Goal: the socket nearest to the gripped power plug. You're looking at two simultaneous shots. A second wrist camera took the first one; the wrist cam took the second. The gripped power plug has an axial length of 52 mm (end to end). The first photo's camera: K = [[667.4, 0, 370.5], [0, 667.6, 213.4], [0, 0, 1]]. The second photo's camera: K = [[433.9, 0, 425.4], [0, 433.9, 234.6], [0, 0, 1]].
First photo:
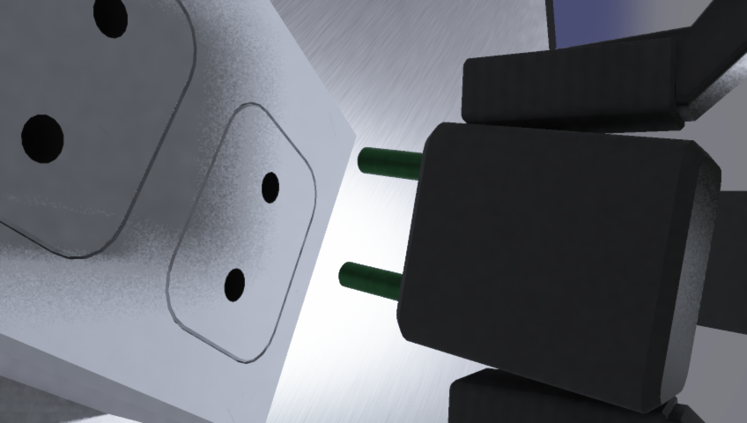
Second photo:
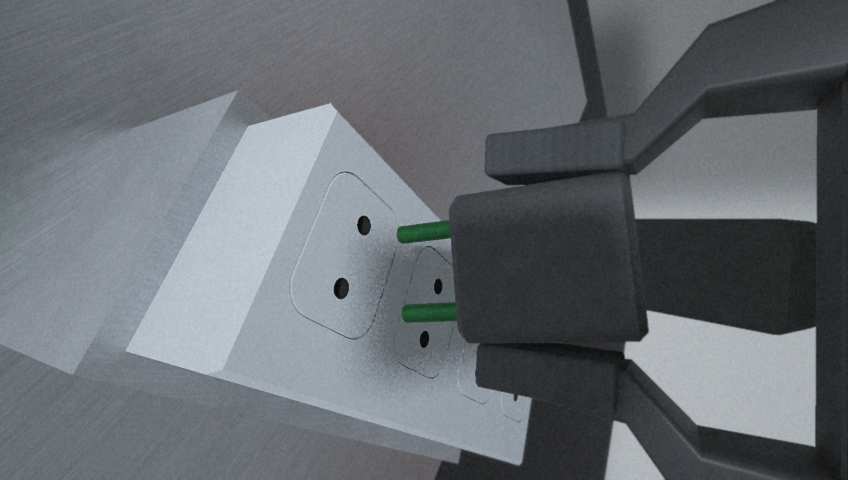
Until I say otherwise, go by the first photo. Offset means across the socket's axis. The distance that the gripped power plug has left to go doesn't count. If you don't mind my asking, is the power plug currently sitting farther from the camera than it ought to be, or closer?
farther

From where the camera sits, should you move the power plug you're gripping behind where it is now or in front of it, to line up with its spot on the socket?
In front

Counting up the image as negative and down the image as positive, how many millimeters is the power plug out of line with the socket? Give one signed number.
-4.4 mm

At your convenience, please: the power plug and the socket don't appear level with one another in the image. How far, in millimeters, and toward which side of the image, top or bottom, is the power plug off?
Toward the top, 4.4 mm

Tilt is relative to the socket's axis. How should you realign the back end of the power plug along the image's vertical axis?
Tilt it up

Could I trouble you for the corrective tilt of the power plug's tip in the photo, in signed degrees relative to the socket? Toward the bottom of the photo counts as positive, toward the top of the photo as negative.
+5°

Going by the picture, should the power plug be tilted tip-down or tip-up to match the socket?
tip-down

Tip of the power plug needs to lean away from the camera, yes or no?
No

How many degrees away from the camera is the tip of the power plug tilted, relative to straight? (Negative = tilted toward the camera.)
10°

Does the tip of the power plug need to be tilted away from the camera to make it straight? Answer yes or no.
no

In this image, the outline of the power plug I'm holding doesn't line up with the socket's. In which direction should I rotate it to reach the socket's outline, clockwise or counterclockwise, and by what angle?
Clockwise, 25°.

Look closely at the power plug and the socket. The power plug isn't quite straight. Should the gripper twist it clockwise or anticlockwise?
clockwise

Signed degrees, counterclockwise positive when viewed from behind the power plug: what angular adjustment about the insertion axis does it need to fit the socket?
-25
